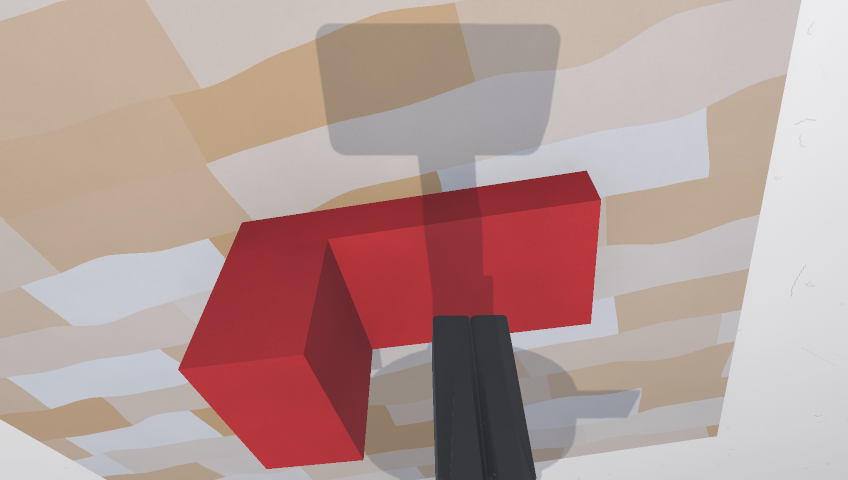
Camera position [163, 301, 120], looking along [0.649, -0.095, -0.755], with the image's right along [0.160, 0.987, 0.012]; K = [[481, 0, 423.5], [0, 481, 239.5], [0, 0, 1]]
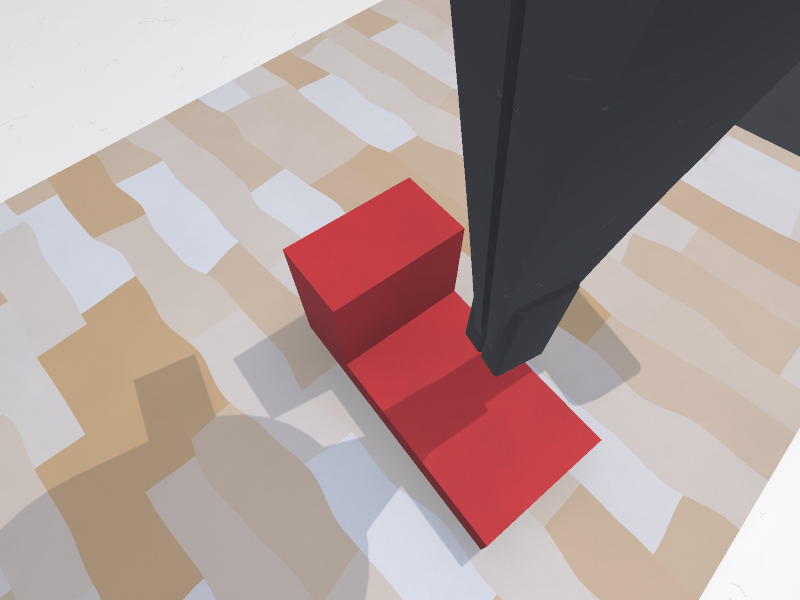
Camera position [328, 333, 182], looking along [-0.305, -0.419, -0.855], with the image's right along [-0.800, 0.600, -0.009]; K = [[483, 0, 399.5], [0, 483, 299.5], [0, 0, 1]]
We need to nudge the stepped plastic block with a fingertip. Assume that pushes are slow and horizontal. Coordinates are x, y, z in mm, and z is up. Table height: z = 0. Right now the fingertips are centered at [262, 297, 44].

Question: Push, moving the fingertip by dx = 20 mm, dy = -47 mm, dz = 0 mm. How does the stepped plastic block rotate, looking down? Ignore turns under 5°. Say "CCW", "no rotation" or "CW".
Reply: no rotation

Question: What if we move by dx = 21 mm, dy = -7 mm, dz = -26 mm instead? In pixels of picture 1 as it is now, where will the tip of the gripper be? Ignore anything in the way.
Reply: [446, 314]

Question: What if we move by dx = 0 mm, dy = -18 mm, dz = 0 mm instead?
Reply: [399, 345]
